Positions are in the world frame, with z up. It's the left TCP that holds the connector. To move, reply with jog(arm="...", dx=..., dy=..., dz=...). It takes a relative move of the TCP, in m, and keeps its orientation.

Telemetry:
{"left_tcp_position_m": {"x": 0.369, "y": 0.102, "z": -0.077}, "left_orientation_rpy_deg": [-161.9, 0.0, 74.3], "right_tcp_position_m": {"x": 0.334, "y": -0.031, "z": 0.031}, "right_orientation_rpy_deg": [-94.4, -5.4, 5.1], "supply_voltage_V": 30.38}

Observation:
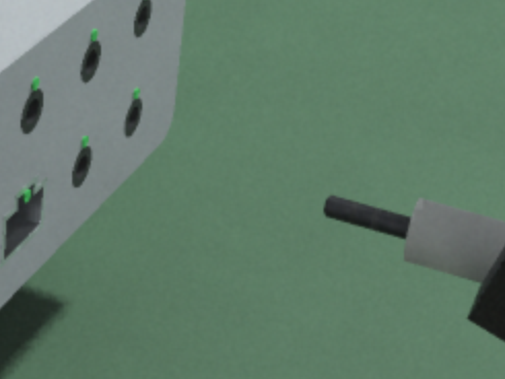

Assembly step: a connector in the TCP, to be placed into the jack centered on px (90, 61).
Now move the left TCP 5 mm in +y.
jog(arm="left", dx=0.000, dy=0.005, dz=0.000)
